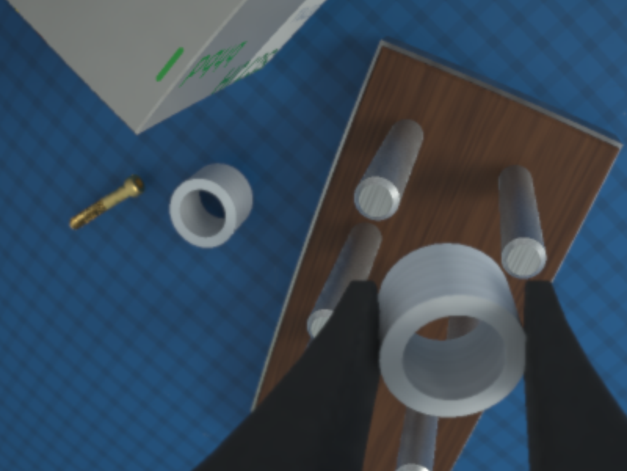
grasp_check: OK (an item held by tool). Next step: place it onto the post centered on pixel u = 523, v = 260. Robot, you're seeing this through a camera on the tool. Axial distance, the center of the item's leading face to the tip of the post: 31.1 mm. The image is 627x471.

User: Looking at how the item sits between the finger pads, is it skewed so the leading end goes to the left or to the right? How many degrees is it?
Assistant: 9 degrees left

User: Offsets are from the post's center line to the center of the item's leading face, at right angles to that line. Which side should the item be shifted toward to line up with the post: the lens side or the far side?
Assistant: the far side

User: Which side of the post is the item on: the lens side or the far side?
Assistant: the lens side

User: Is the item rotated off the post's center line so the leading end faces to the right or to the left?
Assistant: Left

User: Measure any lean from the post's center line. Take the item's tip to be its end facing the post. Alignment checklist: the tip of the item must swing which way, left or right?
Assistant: right

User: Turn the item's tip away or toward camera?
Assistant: away

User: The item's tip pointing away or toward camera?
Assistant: toward

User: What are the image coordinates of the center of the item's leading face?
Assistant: (444, 302)

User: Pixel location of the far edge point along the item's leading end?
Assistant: (445, 355)

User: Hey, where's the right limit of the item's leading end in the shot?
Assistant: (509, 297)

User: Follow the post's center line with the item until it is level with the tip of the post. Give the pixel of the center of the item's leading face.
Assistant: (452, 237)

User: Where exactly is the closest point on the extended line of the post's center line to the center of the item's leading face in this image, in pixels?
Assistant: (531, 329)
